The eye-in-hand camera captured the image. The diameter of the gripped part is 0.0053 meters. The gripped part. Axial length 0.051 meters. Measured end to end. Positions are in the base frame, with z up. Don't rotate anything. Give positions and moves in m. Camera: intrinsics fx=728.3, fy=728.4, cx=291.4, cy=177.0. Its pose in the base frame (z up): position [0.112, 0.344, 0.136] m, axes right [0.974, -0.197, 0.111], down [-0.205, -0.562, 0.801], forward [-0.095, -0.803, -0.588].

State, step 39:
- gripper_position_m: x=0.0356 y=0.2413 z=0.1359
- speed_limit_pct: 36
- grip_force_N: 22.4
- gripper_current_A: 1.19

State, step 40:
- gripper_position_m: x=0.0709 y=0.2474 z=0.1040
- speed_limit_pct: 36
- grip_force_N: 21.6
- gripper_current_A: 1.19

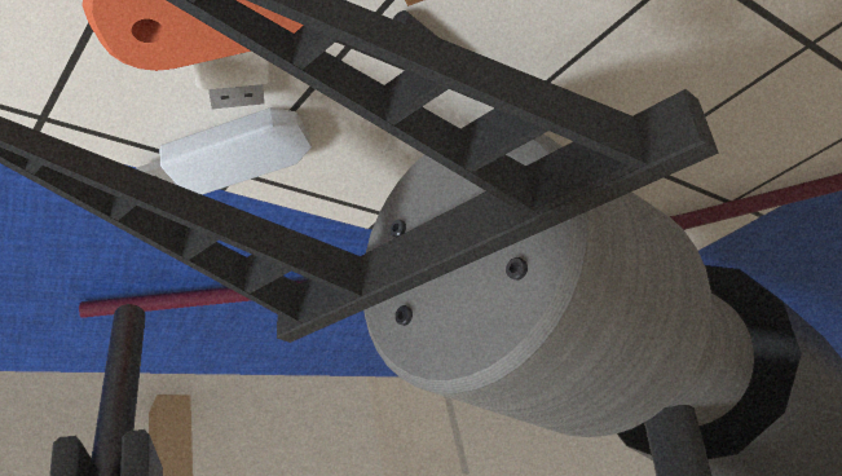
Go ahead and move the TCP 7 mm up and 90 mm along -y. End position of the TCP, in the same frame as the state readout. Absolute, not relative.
x=0.0709 y=0.1574 z=0.1110

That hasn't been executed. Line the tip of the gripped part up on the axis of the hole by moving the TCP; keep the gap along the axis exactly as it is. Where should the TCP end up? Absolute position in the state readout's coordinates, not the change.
x=0.0824 y=0.2705 z=0.1040
